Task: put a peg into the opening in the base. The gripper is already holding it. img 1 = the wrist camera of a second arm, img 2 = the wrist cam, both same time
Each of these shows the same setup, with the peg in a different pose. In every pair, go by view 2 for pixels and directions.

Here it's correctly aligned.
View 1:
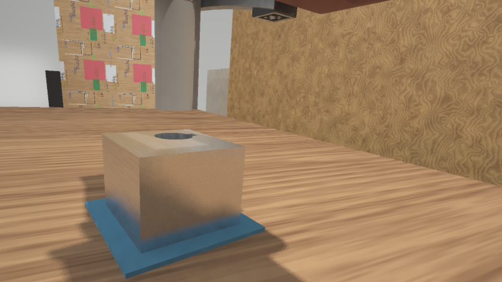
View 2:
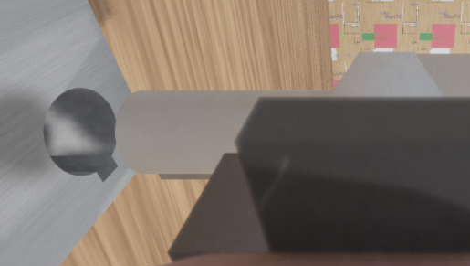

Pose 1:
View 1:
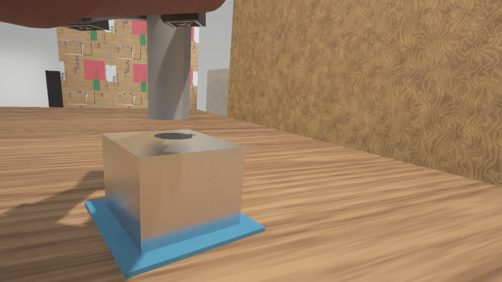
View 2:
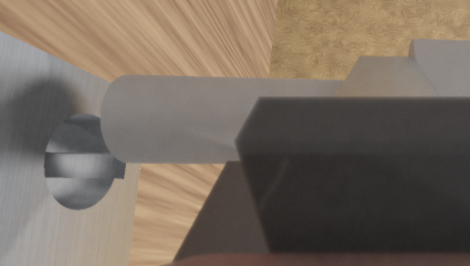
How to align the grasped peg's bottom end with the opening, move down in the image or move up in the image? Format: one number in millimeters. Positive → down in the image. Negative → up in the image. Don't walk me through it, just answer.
+13

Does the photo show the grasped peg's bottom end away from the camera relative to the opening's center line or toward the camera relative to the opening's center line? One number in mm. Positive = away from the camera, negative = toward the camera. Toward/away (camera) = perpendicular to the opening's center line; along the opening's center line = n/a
+2

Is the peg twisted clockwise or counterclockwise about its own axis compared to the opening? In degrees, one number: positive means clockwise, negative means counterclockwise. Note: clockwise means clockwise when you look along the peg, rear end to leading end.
+27

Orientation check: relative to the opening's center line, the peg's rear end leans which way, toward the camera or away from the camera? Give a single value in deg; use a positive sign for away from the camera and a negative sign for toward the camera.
0

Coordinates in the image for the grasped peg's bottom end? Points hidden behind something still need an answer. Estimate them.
(132, 119)
